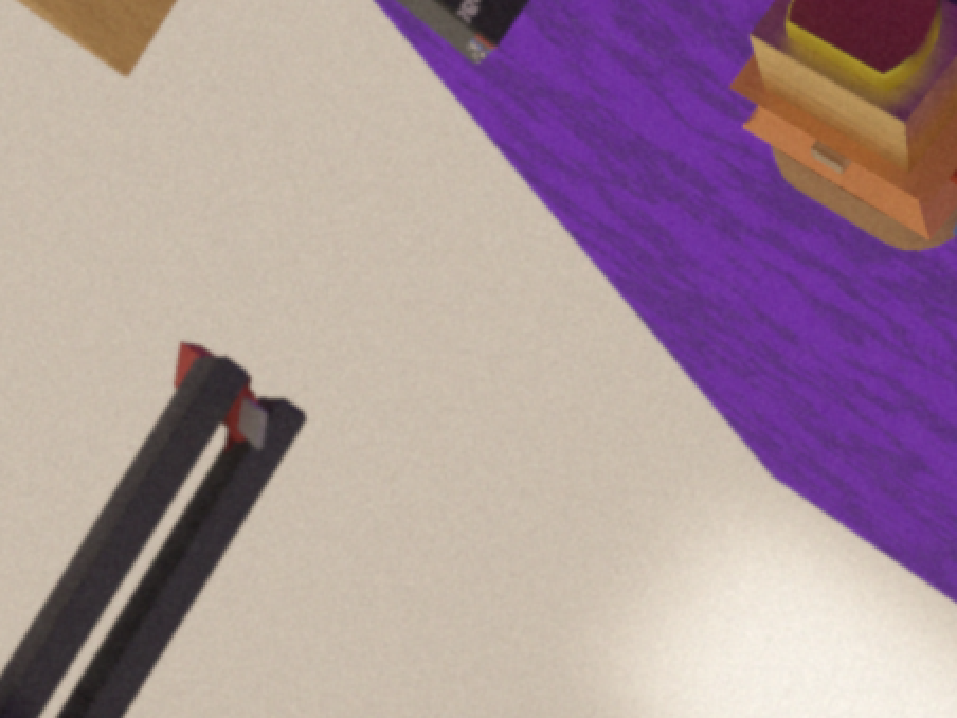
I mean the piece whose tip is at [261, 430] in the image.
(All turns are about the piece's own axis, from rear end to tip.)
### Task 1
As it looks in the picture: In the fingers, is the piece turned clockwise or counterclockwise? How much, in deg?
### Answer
Counterclockwise, 26°

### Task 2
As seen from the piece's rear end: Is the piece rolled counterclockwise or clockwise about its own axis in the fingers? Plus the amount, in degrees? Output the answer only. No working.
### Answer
Clockwise, 26°
